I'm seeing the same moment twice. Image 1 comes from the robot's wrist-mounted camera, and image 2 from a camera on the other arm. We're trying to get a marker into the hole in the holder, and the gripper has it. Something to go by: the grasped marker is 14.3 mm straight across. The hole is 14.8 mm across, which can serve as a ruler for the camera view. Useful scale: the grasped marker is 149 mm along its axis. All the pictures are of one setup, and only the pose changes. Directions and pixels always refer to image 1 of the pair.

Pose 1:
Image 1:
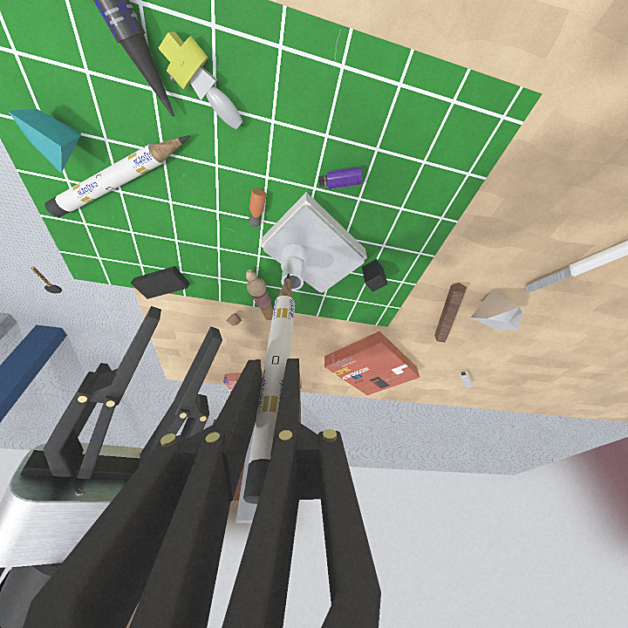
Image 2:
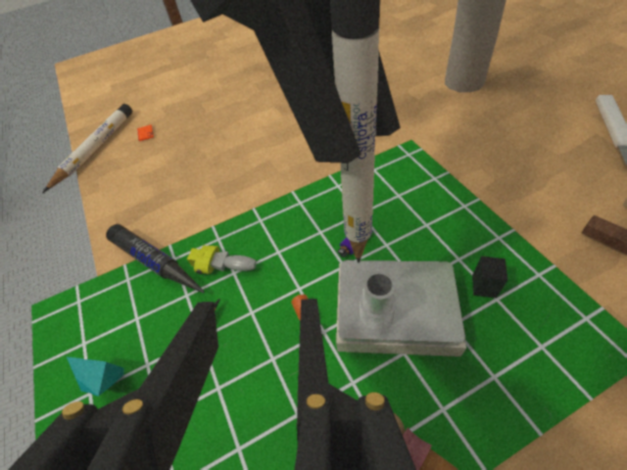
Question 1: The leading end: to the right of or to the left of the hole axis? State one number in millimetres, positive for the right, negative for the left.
-4
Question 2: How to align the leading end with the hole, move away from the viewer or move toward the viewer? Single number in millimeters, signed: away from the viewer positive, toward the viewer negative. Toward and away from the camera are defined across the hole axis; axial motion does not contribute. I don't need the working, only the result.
+15
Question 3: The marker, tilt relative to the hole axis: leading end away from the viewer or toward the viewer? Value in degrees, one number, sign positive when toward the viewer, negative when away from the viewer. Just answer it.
+1
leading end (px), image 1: (288, 274)
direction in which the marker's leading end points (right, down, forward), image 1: [0.02, -0.74, 0.68]

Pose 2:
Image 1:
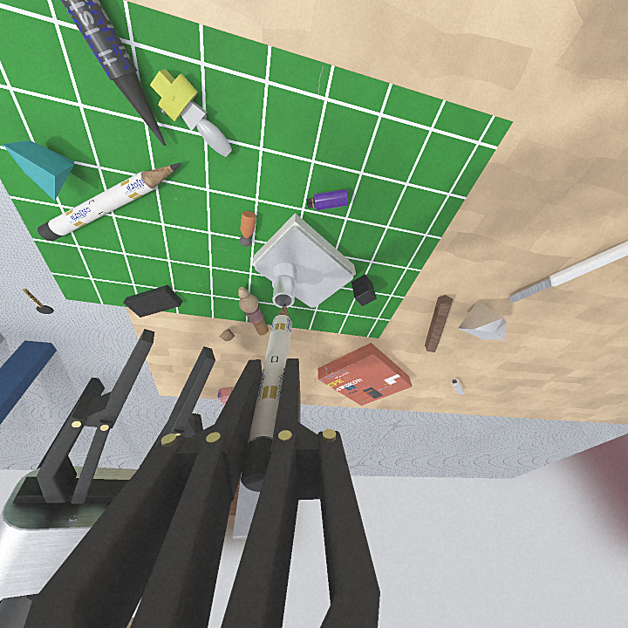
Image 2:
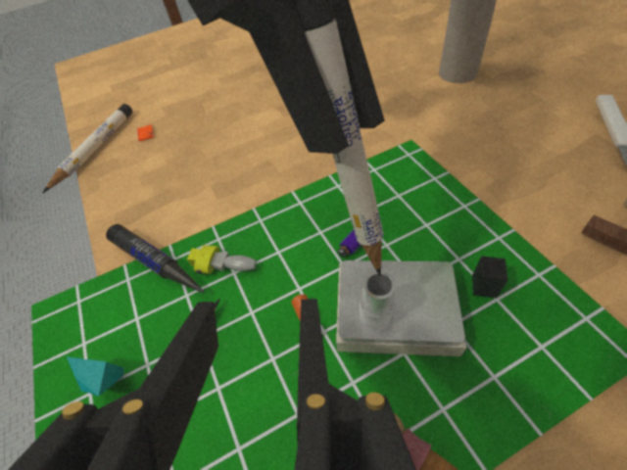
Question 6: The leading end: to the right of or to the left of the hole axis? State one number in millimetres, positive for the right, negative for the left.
+2
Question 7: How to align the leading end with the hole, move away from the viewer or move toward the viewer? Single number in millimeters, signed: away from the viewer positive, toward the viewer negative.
+2
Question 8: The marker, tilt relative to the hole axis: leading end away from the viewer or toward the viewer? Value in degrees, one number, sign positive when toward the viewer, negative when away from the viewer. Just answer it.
-17
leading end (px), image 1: (285, 304)
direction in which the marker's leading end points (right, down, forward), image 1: [-0.03, -0.48, 0.88]
